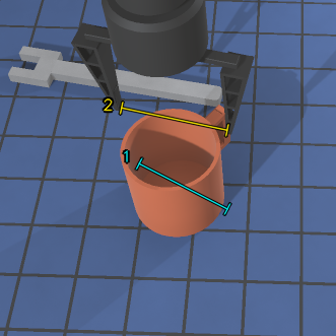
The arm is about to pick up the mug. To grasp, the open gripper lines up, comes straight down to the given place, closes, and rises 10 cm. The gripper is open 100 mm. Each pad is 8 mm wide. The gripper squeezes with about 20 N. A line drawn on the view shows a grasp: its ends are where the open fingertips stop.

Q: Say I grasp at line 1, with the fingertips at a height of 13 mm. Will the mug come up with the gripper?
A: Yes.
